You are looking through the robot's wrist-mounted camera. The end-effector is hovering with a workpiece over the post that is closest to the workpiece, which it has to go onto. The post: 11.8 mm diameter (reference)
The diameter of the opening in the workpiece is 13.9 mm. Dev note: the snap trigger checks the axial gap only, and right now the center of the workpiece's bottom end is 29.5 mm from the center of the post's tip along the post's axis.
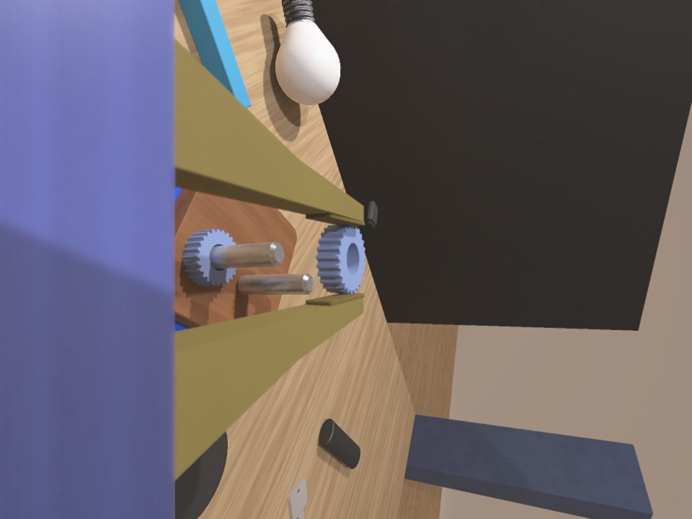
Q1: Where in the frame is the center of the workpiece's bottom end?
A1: (332, 259)
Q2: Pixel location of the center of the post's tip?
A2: (279, 253)
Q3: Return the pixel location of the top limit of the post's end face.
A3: (279, 245)
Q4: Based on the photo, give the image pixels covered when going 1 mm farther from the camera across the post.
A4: 1.2
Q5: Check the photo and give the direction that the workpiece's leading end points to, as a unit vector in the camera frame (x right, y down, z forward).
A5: [-0.91, 0.00, 0.41]
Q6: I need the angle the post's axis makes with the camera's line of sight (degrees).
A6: 55.3°
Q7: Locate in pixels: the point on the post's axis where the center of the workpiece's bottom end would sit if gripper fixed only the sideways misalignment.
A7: (334, 250)
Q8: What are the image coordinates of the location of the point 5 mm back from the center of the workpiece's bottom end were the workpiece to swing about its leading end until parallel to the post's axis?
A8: (342, 258)
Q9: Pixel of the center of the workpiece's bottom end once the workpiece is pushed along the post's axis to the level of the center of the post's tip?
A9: (275, 261)
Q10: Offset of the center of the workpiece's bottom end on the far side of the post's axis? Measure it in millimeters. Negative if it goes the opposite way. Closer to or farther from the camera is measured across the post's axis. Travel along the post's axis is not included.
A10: -3
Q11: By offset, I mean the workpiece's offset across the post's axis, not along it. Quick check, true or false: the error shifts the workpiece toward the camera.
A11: True
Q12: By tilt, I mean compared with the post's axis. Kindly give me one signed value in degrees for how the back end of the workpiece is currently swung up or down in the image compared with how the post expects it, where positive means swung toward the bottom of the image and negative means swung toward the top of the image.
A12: +2.4°
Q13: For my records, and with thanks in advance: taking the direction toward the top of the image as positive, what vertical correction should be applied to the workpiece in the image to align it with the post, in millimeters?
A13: +4 mm
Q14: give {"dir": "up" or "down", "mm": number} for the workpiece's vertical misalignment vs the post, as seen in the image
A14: {"dir": "down", "mm": 4}
